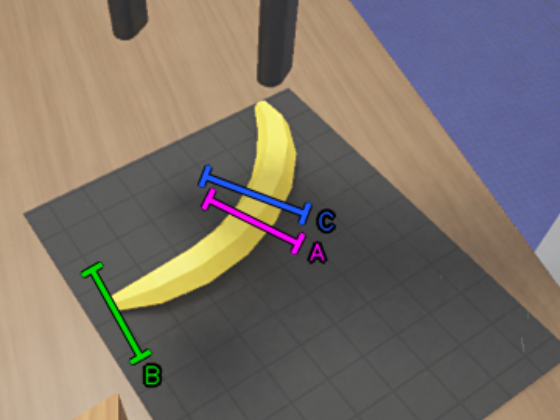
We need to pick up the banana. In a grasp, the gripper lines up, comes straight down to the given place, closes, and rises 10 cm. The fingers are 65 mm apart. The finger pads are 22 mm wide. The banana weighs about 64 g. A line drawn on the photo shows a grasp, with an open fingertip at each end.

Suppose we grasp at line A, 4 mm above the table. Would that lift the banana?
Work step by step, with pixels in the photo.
Open fingertips: (208, 199) and (298, 243)
Way in: clear.
The fingers overlap it by 18 mm from their tips.
Width at the pads: 26 mm
Once gripped, the pads press on it about 5° from head-on.
Weight: about 64 g
Center of mass: (240, 207), 10 mm horizontally from the middle of where it's gripped
The pads can hold that.
Answer: Yes
